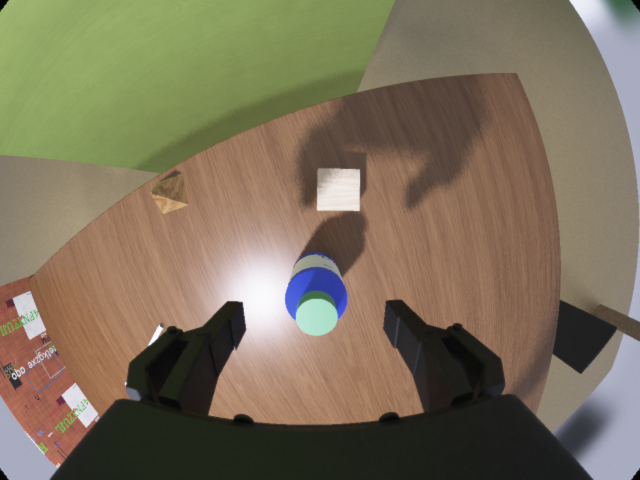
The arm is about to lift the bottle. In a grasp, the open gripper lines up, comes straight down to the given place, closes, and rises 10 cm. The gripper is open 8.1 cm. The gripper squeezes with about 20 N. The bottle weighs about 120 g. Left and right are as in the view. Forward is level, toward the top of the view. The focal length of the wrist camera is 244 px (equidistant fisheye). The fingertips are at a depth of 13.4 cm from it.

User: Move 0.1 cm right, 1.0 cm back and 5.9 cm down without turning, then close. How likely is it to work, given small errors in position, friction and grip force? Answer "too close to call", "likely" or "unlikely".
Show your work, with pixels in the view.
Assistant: Open fingertips: (266, 295) and (365, 294)
Their height above the table: 6.5 cm
Way in: clear.
The fingers overlap it by 3.7 cm from their tips.
Width at the pads: 4.9 cm
Once gripped, the pads press on it head-on.
Weight: about 120 g
Center of mass: (315, 288), 0.2 cm horizontally from the middle of where it's gripped
The pads can hold that.
Answer: likely
